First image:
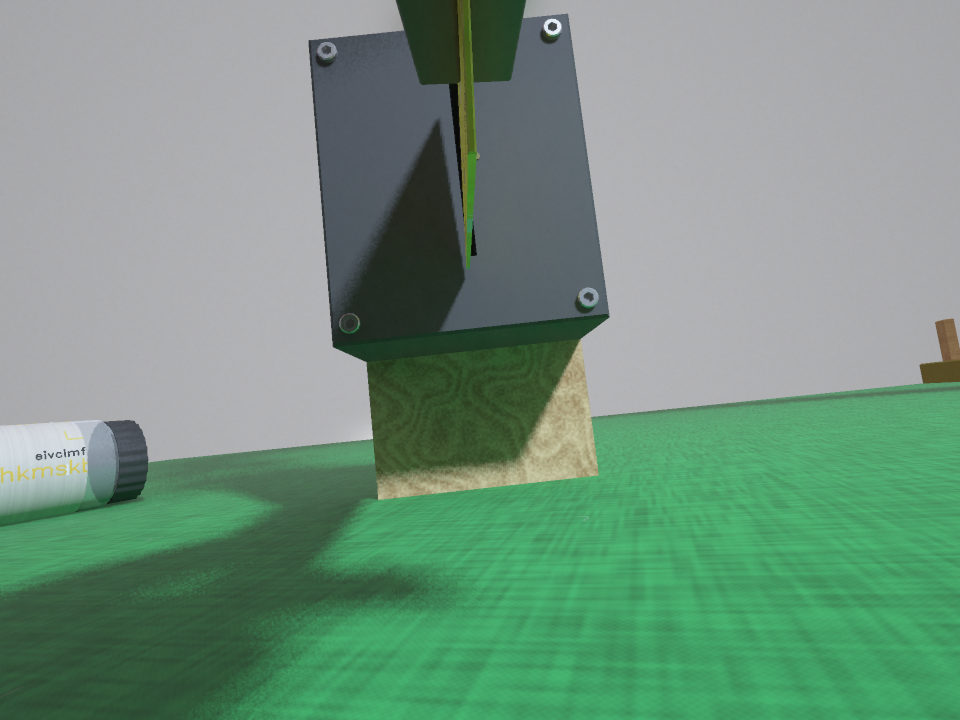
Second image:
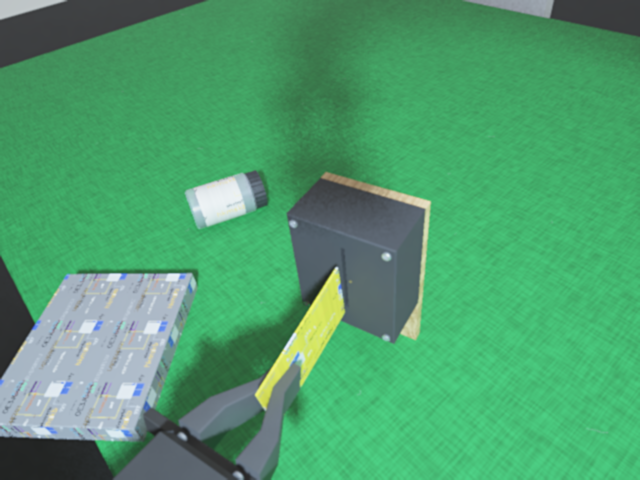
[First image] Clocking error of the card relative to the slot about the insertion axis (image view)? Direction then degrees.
CW 4 deg
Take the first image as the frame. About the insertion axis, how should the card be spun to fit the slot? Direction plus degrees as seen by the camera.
CCW 4°
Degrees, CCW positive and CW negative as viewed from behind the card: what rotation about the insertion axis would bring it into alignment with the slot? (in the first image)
4°
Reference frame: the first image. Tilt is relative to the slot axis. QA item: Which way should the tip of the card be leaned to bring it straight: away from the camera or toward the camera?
The tip should be leaned 9° toward the camera.
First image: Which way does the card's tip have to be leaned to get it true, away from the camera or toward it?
Toward
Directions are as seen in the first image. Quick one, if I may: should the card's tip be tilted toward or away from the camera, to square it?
Toward
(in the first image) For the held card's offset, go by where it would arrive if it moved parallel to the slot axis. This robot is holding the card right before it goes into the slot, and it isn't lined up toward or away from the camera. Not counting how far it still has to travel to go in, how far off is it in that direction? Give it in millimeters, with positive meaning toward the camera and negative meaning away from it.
+5 mm
